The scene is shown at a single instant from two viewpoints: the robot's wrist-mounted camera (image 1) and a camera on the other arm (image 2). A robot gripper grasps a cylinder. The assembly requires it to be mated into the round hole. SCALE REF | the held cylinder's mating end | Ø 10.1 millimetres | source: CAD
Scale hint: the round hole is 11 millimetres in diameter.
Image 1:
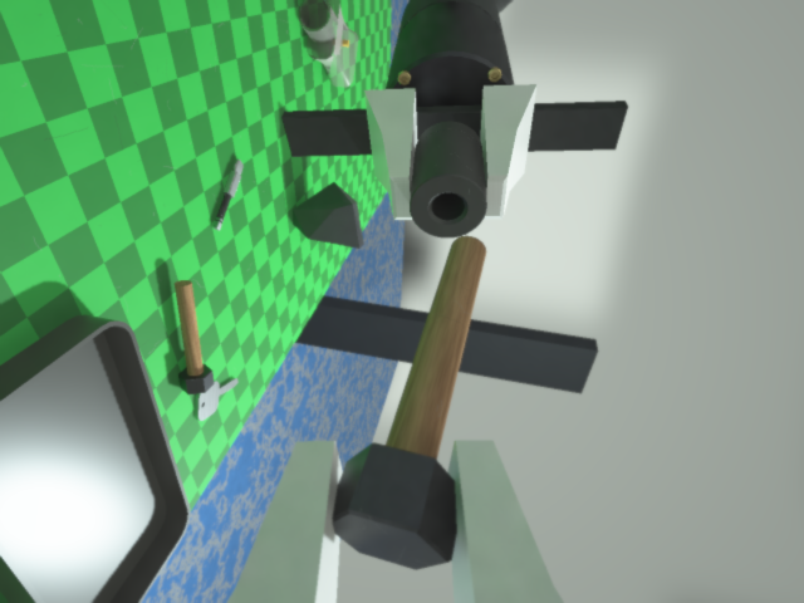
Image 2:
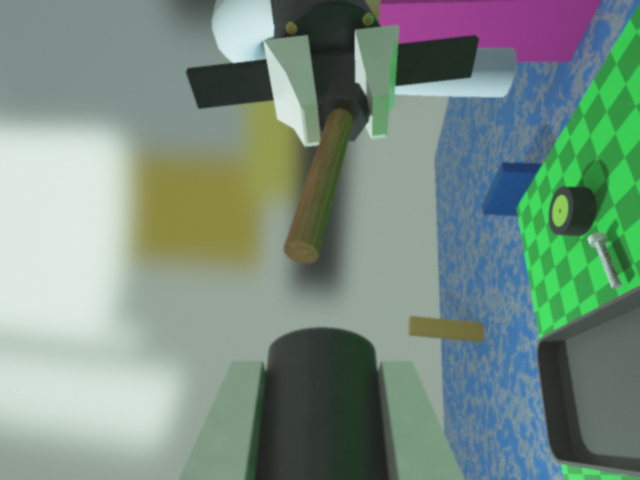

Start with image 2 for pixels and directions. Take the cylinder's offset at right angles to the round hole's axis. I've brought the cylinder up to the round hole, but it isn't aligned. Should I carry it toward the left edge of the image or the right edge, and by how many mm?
The right edge, 6.1 mm

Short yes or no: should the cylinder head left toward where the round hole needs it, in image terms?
No

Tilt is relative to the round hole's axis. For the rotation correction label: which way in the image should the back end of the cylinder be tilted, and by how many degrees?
Left, 11°

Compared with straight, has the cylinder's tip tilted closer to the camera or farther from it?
Farther from the camera.

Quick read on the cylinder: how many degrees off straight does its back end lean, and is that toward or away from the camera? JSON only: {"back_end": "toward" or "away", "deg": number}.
{"back_end": "toward", "deg": 4}

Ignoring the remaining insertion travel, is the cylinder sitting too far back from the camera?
No.

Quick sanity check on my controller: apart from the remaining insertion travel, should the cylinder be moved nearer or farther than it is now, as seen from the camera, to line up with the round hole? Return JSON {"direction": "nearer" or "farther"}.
{"direction": "farther"}
